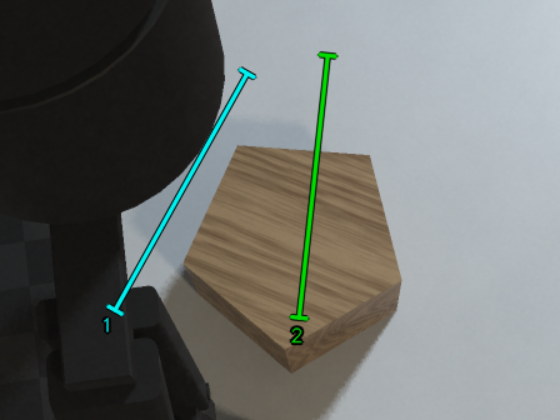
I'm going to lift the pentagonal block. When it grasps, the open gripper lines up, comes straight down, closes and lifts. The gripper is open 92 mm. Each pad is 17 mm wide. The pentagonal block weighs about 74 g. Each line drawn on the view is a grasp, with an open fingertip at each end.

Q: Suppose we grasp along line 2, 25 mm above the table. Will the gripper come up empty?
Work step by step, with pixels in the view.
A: Open fingertips: (299, 317) and (327, 55)
Way in: a finger hits the pentagonal block at (324, 309).
Answer: Yes
